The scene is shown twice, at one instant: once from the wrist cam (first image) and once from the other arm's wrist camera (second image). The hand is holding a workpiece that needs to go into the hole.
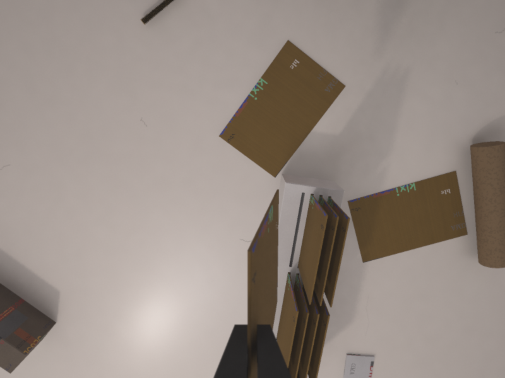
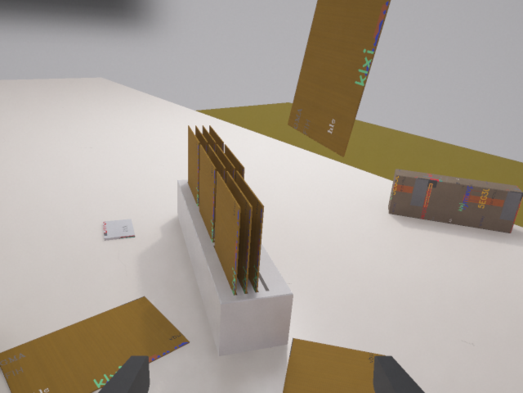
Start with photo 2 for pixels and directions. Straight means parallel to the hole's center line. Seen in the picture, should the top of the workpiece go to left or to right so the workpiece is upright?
left
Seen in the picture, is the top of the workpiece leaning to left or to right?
right
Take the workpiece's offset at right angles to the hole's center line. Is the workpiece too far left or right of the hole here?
right
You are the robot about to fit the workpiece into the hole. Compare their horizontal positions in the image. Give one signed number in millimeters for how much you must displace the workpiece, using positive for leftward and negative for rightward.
+26 mm
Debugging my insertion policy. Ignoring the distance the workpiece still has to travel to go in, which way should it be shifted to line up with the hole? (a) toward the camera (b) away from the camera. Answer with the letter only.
b
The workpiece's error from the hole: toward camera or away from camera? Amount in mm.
Toward camera, 7 mm.
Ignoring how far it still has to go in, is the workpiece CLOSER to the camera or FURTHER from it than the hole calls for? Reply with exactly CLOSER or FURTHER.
CLOSER
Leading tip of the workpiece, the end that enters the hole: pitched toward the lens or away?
Toward the lens
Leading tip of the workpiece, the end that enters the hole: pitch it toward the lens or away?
Away
